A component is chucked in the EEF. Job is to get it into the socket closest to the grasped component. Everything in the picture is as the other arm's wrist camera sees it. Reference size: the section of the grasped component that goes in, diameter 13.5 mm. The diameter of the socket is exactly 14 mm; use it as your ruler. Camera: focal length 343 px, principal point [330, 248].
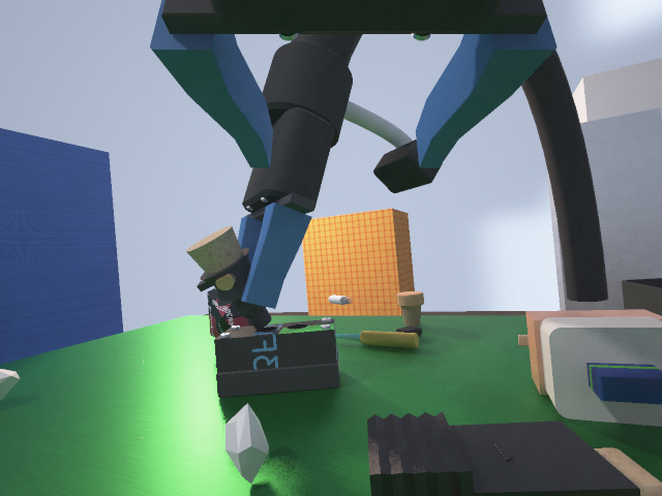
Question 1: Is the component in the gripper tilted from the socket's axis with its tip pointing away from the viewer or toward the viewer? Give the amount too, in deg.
away, 15°

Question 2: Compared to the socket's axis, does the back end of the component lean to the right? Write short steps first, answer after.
Tip at [263, 323]
50 mm back along its center line: [225, 263]
If it were straight, that would be at [257, 251]
The difference has a component of 32.0 px to the left
At about 1.52 px/mm, that's 32.0 / 1.52 = 21.1 mm
Its back end leans asin(21.1 / 50) = 25° that way, so its tip points to the right
Answer: no

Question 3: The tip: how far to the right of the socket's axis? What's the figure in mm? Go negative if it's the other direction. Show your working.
Tip at [263, 323], socket at [266, 329]
Gap along the axis ≈ 3.2 mm
Pushed straight in, it lands at [264, 327]
Its miss has a component of 2.8 px to the left
Scale that way ≈ 1.48 px/mm
Offset = 2.8 / 1.48 = 1.9 mm
Answer: -1.9

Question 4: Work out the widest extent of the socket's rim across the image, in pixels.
21 px

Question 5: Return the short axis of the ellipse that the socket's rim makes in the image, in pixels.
4 px

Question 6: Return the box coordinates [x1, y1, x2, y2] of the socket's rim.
[256, 326, 277, 331]

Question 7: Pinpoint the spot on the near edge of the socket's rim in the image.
[267, 331]

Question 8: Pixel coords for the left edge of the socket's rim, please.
[256, 330]

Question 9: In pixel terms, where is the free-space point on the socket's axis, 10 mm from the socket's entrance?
[265, 314]

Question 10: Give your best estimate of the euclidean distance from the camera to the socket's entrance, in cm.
24.4 cm

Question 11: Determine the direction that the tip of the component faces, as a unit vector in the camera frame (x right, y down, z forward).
[0.44, 0.85, 0.30]

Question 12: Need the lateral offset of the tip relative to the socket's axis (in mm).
6.8 mm
